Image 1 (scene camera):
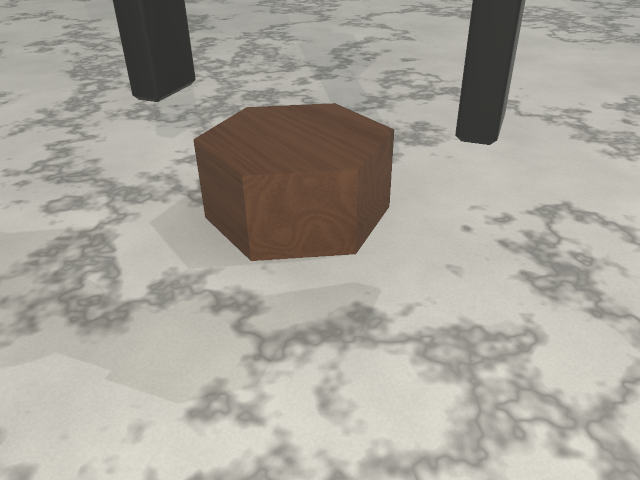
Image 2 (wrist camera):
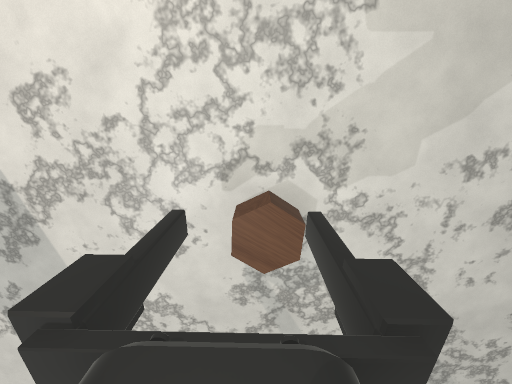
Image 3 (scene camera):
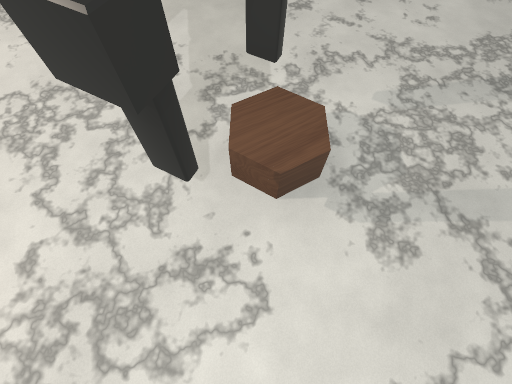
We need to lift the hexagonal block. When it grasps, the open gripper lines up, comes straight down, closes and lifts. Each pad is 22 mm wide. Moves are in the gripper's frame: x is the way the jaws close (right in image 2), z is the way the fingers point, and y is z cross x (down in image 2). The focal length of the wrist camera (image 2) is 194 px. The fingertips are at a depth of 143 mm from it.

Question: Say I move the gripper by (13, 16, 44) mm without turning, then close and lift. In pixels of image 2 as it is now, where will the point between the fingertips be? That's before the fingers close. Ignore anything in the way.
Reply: (262, 216)

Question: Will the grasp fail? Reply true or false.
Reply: false
